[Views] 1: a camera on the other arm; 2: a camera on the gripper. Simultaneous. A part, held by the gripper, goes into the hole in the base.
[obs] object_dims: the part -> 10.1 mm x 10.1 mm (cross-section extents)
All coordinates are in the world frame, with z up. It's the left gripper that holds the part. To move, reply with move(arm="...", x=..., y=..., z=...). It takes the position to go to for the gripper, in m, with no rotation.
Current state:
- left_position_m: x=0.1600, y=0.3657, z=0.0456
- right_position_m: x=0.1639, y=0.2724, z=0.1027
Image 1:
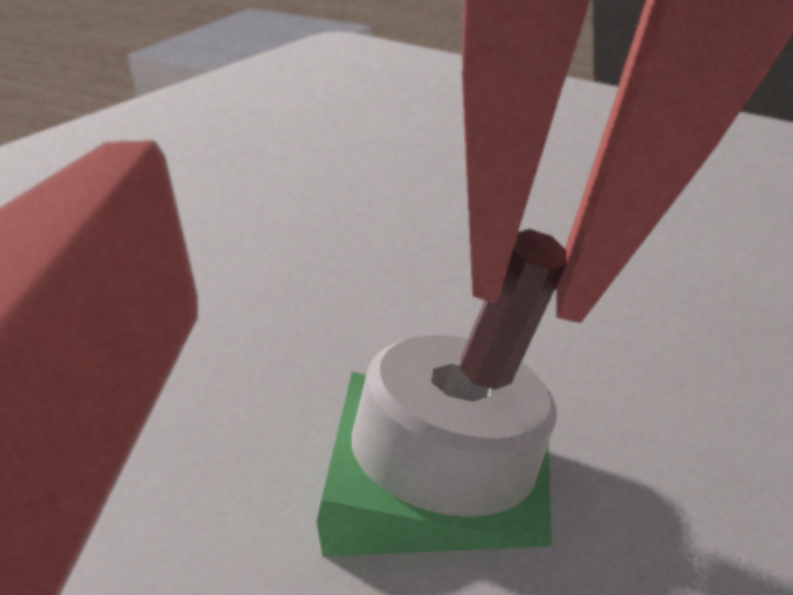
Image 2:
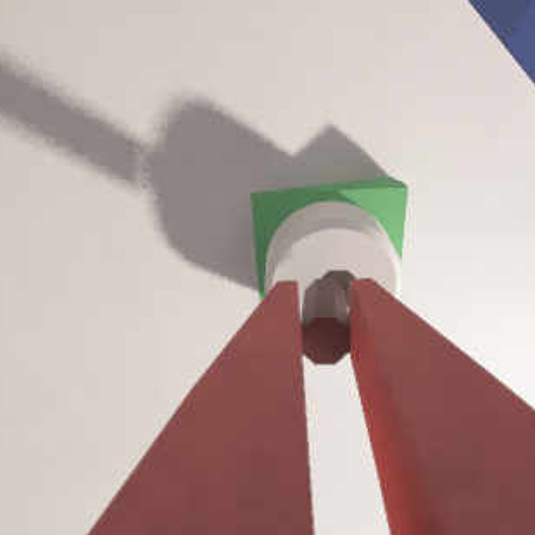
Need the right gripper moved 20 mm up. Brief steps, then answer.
Now at x=0.1639, y=0.2724, z=0.1027
Move by x=0.0000, y=0.0000, z=0.0200
x: 0.1639 + 0.0000 = 0.1639
y: 0.2724 + 0.0000 = 0.2724
z: 0.1027 + 0.0200 = 0.1227
So: move(arm="right", x=0.1639, y=0.2724, z=0.1227)
